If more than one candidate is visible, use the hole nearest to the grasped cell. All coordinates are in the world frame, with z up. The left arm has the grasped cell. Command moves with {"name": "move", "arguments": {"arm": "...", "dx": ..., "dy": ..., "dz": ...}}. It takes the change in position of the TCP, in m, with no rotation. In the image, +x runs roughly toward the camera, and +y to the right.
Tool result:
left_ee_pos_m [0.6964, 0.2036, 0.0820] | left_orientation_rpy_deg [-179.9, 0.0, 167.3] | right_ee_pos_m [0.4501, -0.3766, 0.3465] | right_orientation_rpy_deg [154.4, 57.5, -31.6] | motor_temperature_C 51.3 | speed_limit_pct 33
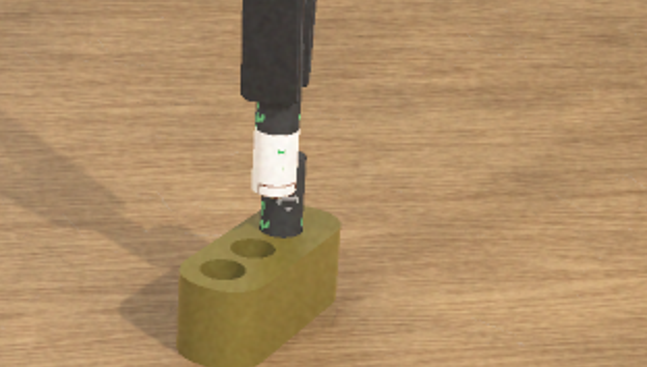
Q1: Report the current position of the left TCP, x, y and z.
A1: [0.6964, 0.2036, 0.0820]
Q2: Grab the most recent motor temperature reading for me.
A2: 51.3 C
